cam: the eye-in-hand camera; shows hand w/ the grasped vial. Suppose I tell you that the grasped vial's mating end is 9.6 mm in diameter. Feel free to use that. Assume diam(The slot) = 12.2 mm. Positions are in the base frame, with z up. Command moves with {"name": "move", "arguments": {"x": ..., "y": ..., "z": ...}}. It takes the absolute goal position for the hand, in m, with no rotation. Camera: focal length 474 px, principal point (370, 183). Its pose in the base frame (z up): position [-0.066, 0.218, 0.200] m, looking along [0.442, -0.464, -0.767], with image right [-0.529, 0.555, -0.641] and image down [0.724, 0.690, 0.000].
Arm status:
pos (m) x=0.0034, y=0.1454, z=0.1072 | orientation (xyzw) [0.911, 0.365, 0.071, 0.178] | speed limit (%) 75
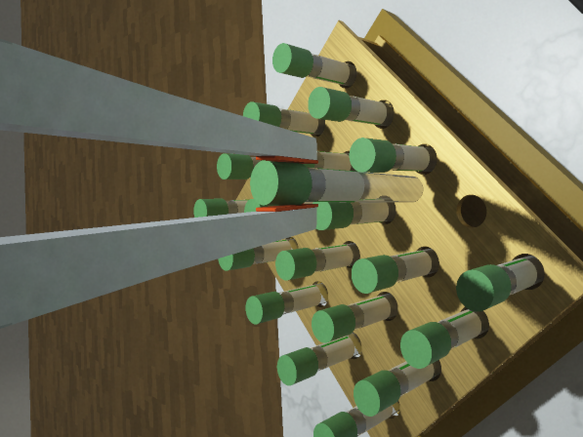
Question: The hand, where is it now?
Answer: x=0.0034, y=0.1454, z=0.1072
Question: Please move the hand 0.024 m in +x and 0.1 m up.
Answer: {"name": "move", "arguments": {"x": 0.0274, "y": 0.1454, "z": 0.2072}}
